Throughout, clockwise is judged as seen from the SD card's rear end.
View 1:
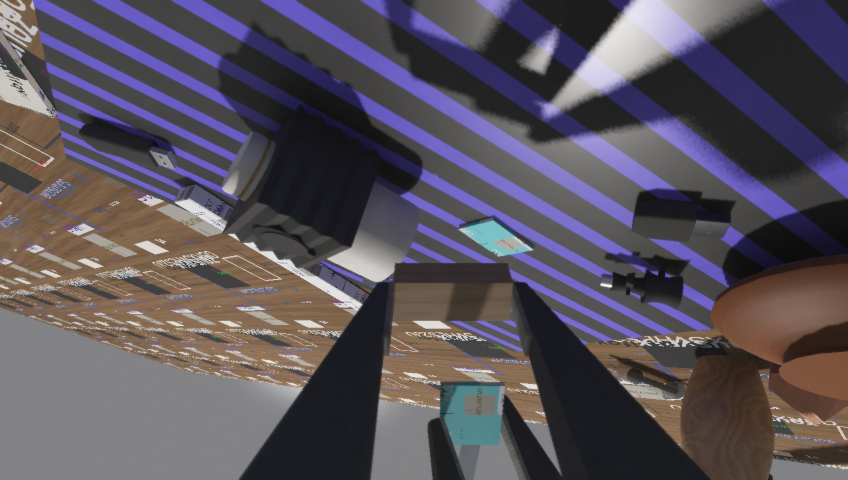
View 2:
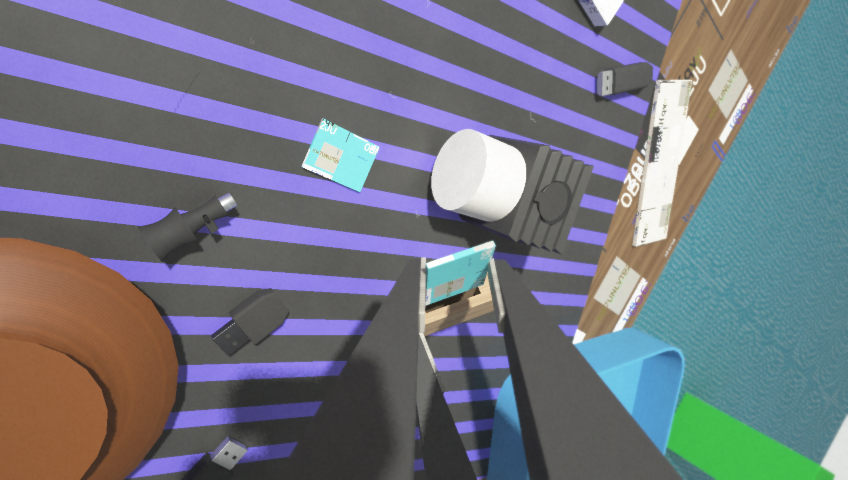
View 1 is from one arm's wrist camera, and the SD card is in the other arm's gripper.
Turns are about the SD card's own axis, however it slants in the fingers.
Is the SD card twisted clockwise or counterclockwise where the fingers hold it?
counterclockwise
